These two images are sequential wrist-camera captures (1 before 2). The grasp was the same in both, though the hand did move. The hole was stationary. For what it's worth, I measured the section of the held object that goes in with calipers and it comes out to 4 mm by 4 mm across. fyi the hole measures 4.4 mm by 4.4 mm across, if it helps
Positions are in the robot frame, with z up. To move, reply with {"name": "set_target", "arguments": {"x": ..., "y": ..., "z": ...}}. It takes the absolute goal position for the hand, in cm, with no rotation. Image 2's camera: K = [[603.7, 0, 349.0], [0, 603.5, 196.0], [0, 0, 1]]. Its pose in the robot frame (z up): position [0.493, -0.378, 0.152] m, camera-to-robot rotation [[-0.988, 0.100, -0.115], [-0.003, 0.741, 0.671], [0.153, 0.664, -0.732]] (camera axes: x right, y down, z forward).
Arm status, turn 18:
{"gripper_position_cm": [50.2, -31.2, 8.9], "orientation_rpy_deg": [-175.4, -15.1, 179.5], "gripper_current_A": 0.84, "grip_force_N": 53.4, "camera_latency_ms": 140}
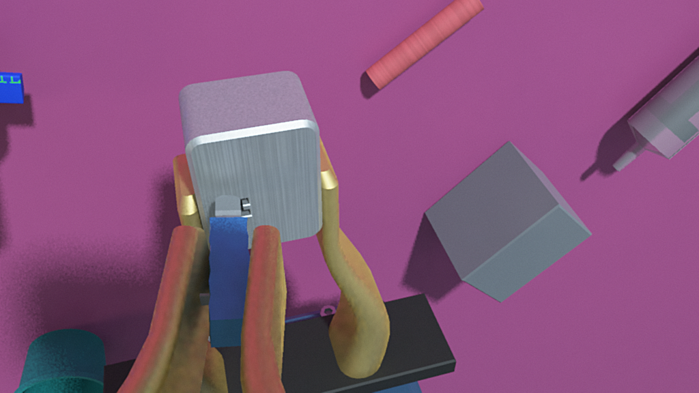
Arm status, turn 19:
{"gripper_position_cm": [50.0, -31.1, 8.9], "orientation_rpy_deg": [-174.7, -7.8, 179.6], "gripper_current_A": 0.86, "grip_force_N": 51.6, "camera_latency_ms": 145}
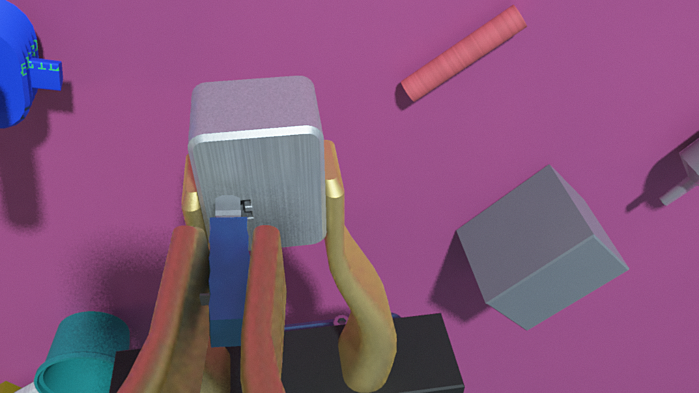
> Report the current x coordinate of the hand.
50.0 cm
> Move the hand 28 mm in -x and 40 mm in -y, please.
{"name": "set_target", "arguments": {"x": 47.2, "y": -35.1, "z": 8.9}}
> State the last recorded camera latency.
145 ms
